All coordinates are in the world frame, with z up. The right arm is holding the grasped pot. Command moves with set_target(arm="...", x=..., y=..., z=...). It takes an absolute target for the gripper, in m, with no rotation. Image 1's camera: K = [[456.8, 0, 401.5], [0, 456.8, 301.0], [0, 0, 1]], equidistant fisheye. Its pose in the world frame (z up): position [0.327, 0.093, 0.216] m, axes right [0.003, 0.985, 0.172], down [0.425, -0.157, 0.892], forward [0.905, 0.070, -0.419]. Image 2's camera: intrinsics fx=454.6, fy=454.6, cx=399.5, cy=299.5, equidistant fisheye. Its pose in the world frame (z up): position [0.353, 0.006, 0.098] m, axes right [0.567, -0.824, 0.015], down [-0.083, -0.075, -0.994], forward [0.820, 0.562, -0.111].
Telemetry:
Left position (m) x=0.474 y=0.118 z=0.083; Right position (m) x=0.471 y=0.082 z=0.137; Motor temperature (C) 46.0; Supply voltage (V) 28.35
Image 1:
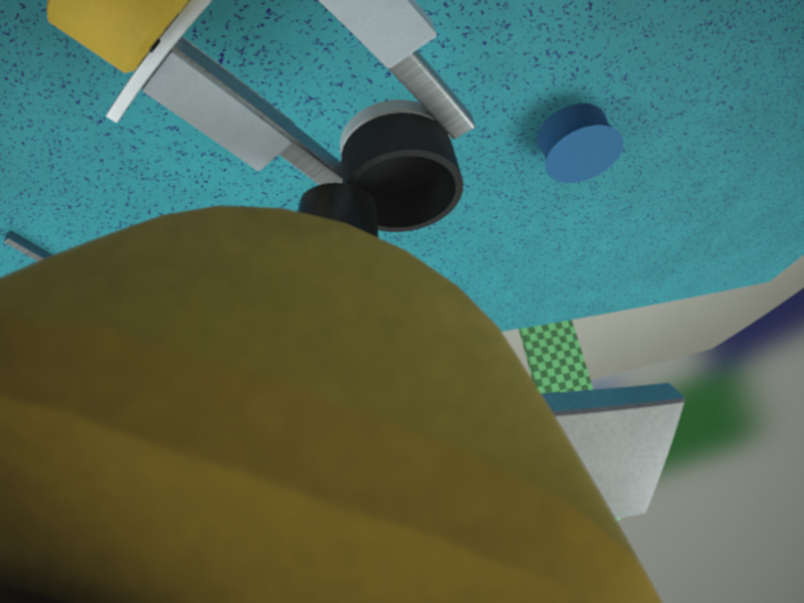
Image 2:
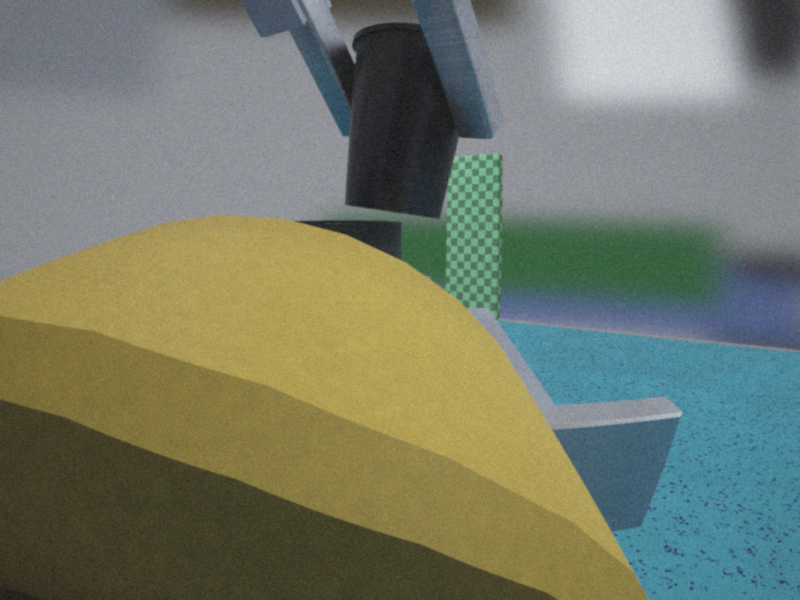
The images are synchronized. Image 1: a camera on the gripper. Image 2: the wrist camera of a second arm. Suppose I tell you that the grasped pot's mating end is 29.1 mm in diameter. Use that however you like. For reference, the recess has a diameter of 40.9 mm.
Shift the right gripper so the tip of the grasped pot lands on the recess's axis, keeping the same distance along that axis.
set_target(arm="right", x=0.472, y=0.108, z=0.138)
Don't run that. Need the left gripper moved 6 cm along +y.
set_target(arm="left", x=0.474, y=0.178, z=0.083)
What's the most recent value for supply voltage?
28.35 V
